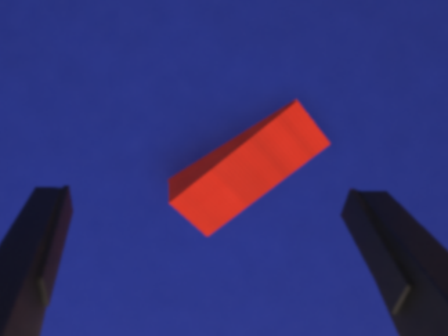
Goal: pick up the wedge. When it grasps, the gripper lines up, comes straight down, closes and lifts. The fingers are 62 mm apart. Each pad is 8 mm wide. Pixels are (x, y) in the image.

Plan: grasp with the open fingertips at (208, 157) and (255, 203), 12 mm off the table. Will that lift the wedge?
Yes.
